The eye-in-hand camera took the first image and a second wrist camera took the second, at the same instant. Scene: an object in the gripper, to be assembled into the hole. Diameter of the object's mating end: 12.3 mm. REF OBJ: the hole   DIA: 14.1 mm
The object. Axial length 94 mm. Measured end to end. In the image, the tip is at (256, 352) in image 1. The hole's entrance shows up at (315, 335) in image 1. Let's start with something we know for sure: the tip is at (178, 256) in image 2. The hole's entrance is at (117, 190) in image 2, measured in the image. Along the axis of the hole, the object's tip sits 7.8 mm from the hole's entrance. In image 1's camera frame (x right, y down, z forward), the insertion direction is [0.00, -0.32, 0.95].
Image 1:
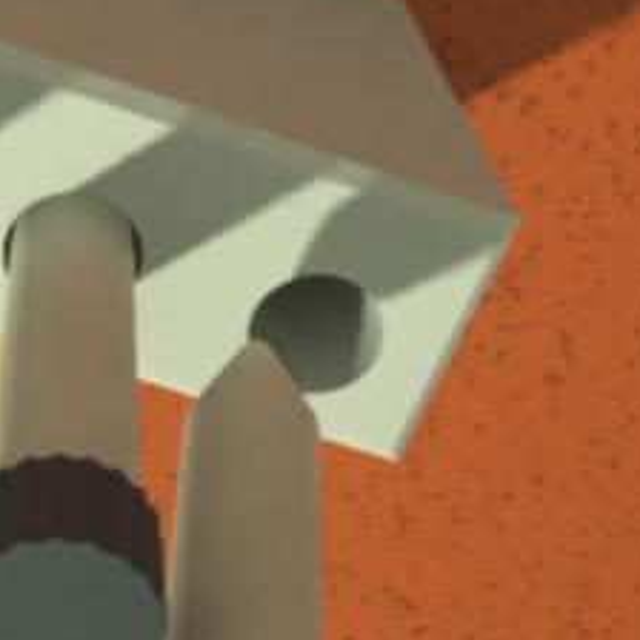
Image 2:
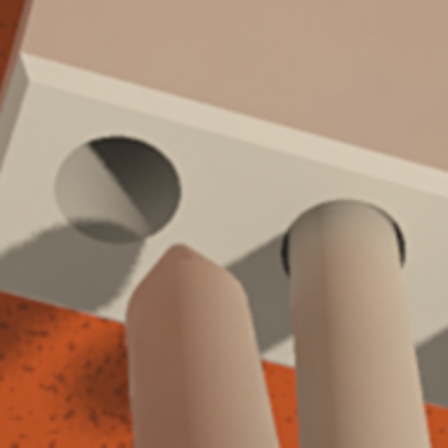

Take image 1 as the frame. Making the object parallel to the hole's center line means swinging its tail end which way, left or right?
Right

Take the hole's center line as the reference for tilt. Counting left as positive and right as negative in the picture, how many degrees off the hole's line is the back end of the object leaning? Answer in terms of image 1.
8°

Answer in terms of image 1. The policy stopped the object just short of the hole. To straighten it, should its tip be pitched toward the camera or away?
Its tip should be pitched away from the camera.

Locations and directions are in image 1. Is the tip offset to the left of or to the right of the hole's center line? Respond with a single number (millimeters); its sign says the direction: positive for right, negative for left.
-6.1

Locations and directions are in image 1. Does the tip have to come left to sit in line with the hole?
No

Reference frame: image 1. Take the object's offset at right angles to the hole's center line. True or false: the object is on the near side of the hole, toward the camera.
True

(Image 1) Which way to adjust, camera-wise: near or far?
Far.

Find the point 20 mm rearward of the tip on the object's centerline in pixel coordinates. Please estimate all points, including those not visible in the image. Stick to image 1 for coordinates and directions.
(248, 505)

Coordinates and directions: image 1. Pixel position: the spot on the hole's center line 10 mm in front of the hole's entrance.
(328, 391)

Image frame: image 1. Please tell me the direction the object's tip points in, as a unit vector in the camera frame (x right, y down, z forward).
[0.12, -0.43, 0.89]

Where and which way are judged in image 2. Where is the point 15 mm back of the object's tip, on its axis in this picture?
(190, 339)

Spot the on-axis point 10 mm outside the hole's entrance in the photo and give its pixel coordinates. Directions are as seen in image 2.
(110, 249)

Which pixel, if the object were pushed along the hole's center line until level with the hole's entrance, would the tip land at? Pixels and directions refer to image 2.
(181, 210)

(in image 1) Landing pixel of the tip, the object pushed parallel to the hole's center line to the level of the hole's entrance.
(249, 310)
